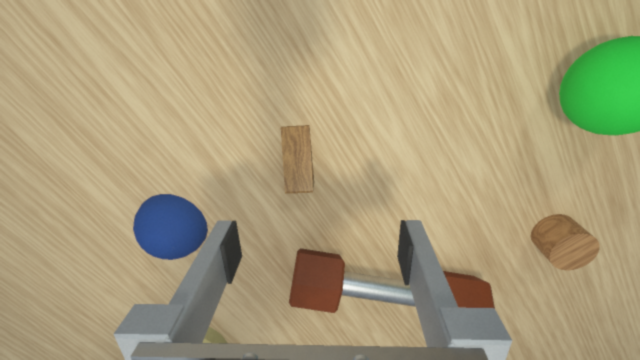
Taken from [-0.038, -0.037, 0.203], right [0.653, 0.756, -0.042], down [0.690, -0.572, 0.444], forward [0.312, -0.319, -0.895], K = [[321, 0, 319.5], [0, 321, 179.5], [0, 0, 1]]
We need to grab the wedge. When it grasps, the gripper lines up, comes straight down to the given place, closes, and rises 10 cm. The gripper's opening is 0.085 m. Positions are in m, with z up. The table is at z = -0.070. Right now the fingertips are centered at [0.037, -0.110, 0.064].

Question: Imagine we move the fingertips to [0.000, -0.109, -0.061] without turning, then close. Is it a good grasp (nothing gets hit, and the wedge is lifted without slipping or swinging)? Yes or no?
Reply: No

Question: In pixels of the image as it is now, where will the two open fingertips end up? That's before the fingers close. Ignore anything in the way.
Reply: [248, 121] and [348, 120]

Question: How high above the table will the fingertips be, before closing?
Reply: 0.009 m
